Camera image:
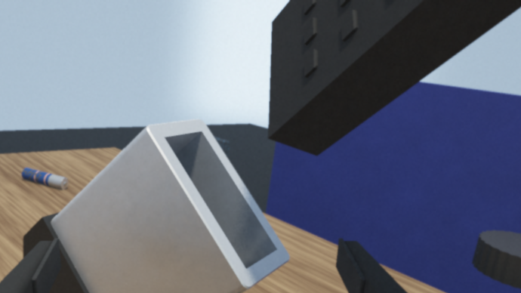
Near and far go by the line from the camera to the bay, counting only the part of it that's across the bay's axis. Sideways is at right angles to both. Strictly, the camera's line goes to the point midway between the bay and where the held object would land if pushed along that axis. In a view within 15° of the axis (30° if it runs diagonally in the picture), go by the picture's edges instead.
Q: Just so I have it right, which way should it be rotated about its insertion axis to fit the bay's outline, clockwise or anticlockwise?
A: Anticlockwise
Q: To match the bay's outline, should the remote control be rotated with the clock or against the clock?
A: against
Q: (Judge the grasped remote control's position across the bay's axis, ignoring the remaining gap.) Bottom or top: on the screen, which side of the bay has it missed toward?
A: top
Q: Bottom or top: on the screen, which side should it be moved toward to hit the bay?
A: bottom
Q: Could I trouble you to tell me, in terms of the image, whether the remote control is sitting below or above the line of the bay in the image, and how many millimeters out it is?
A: Above, 10.6 mm
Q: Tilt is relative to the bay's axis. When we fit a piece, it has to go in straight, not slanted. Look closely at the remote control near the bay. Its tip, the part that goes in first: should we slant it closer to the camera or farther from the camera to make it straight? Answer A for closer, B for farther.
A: A
